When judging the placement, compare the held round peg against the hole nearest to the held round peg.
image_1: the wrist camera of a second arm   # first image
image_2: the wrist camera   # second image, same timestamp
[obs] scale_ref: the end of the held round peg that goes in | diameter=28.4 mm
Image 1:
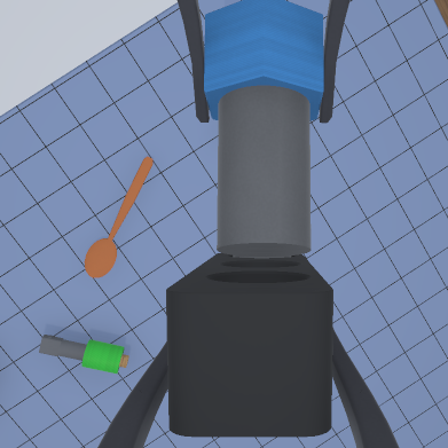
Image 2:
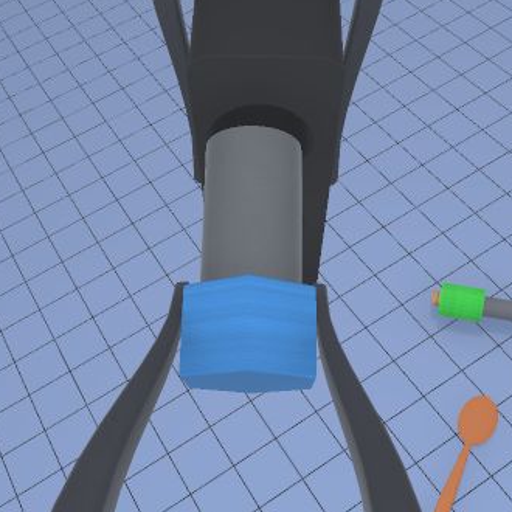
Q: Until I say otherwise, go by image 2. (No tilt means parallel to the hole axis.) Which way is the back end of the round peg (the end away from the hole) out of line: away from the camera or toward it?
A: Away from the camera

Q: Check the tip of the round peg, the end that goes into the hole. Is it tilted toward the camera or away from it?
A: Toward the camera

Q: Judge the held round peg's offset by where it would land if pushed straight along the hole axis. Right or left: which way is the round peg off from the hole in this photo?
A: It's off to the left.

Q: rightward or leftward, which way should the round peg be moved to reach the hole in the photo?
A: rightward

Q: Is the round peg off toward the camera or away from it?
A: toward

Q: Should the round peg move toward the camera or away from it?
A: away

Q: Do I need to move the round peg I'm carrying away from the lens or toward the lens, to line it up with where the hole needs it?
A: I need to move it away from the lens.
